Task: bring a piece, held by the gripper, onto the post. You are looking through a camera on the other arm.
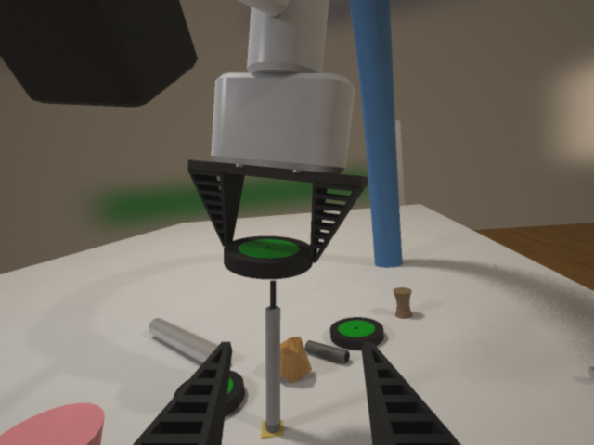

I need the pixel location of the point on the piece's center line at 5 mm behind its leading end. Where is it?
[268, 254]
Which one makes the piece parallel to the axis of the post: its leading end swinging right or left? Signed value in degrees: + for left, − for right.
-1
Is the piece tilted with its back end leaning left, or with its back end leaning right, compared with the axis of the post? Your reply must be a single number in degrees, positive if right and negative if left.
1
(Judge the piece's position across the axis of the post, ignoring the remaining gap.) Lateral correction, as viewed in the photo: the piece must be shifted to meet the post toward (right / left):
Right
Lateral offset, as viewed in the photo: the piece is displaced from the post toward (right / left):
Left
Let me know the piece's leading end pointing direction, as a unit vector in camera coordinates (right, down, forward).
[-0.04, 0.97, 0.23]
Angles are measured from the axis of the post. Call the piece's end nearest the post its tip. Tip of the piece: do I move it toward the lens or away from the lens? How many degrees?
Toward the lens, 6°
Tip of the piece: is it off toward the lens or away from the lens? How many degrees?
Away from the lens, 6°
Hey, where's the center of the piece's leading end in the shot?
[268, 262]
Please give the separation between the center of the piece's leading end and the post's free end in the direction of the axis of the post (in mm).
13.5 mm
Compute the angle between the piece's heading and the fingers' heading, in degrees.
6°
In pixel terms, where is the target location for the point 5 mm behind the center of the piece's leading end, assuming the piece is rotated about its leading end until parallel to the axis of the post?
[268, 254]
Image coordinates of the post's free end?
[272, 281]
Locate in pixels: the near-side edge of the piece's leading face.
[268, 280]
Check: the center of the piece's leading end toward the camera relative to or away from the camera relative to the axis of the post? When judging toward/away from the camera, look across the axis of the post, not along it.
Toward
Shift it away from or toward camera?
Away
